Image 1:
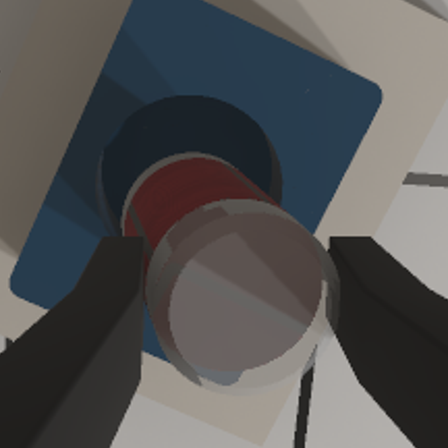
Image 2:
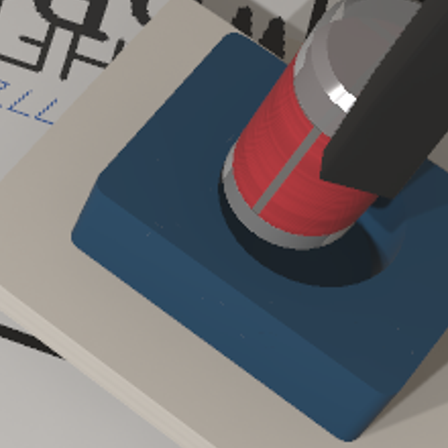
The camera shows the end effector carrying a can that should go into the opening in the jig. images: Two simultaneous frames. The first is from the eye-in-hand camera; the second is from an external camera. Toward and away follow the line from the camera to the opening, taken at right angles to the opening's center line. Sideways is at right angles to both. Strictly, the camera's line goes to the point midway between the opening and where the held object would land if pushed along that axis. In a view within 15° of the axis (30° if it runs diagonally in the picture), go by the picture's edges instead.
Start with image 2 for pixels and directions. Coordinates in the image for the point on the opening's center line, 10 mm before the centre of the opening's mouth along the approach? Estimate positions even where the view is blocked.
[329, 177]
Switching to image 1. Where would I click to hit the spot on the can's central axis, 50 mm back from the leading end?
[240, 295]
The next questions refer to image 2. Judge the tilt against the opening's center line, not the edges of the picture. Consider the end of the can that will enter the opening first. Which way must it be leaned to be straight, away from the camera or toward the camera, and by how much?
Toward the camera, 7°
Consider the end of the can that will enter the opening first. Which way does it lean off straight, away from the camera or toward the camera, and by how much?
Away from the camera, 7°
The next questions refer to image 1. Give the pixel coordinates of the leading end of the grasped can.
[189, 219]
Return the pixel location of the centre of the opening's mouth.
[189, 188]
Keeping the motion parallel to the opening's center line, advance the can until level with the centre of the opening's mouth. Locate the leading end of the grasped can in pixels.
[188, 215]
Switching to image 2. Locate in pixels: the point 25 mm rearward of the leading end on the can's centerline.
[331, 134]
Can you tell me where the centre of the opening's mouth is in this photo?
[312, 203]
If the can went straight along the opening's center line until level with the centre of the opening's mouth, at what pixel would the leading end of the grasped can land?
[284, 196]
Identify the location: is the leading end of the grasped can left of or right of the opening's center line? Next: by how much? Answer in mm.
Left, 5.1 mm
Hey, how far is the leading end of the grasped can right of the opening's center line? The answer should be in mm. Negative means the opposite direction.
-5.1
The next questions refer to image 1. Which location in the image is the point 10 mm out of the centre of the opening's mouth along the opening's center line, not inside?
[190, 199]
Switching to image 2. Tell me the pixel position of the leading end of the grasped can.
[288, 189]
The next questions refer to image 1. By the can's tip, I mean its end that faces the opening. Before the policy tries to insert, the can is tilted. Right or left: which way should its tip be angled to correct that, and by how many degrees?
Right, 7 degrees
